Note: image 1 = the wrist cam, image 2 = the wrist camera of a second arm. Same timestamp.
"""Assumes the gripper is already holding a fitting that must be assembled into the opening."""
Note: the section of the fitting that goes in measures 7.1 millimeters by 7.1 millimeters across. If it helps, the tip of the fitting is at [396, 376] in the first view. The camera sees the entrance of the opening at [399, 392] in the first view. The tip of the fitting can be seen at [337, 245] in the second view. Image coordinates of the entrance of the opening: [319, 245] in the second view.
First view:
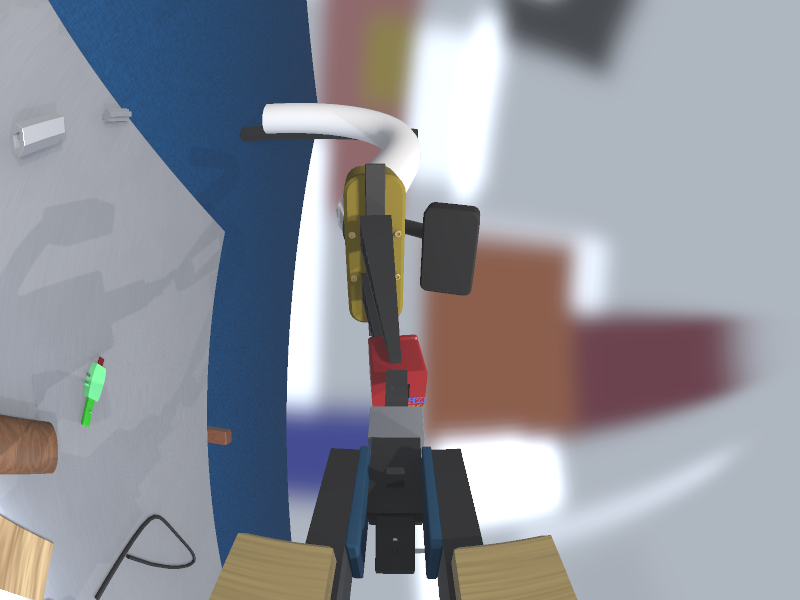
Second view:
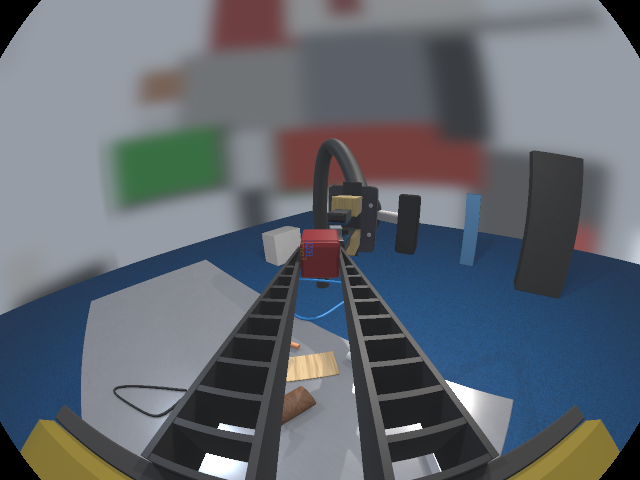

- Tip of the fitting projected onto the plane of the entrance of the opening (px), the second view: [337, 247]

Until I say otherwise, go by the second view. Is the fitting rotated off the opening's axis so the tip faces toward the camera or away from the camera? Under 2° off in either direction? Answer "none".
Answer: Toward

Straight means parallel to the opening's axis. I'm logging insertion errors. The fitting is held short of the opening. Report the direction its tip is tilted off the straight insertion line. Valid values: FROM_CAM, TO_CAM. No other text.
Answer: TO_CAM
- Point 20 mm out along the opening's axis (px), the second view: [319, 234]
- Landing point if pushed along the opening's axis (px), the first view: [395, 371]

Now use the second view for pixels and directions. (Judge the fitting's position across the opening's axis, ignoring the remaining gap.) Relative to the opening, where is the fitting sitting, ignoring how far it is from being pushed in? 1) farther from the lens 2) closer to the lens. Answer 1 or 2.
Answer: 1

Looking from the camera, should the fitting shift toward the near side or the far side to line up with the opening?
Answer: Near side
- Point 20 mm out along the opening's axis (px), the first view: [406, 434]
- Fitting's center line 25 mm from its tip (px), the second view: [335, 236]
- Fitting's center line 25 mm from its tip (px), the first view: [396, 434]
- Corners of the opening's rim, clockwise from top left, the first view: [388, 385], [409, 384], [409, 398], [388, 399]
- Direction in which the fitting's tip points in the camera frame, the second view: [-0.01, 0.23, -0.97]
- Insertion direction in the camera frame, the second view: [0.00, 0.35, -0.94]

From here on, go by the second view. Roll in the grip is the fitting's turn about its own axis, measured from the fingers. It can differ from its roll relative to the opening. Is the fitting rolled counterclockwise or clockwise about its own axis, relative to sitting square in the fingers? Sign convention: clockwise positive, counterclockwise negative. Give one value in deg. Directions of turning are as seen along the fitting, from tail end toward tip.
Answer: 0.0
